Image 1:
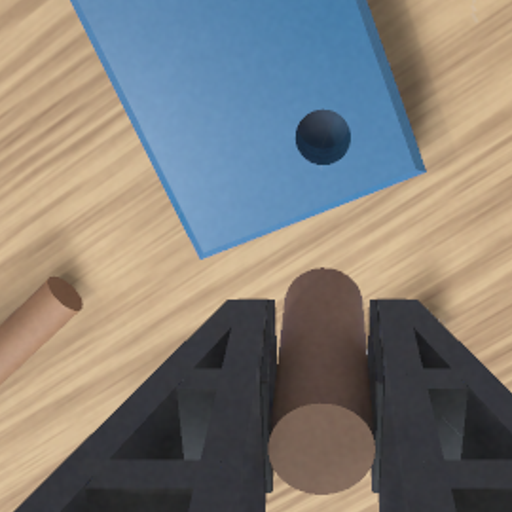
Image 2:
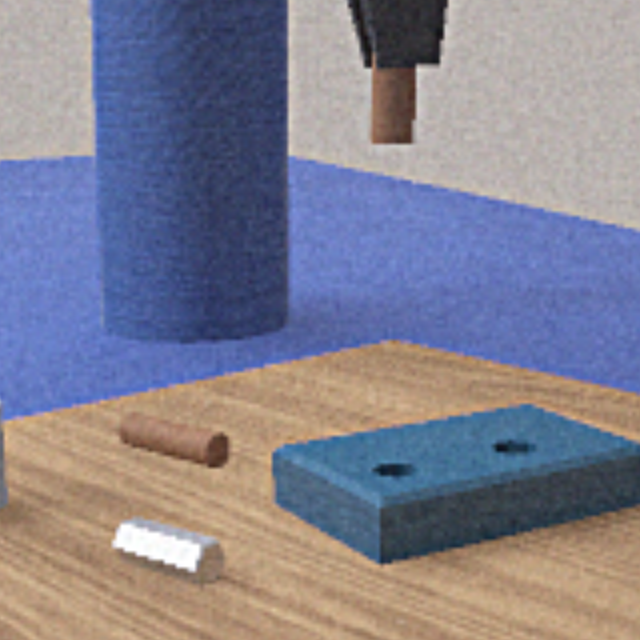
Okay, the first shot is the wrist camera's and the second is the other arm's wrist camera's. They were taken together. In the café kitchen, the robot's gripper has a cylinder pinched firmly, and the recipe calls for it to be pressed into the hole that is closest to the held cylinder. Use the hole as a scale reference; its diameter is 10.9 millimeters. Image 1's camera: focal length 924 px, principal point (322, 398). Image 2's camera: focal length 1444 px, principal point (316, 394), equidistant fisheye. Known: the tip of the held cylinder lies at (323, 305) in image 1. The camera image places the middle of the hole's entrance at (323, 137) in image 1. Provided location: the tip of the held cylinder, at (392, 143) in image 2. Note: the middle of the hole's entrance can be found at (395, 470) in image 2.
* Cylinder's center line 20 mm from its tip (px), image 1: (322, 377)
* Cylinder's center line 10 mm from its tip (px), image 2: (393, 98)
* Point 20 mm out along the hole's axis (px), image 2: (396, 387)
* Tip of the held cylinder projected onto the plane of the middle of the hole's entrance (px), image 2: (391, 470)
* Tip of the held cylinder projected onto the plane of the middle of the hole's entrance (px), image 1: (322, 142)

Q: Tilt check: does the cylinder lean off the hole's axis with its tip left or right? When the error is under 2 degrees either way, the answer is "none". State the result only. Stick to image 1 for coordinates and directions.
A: none

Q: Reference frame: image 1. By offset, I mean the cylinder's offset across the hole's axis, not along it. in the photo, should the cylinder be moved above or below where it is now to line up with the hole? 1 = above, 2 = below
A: 1

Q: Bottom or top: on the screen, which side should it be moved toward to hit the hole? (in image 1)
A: top

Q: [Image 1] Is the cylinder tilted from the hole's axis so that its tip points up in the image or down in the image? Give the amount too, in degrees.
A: 2.2 degrees down

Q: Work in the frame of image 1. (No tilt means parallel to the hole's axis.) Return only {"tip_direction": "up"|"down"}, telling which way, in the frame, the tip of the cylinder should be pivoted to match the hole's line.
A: {"tip_direction": "up"}
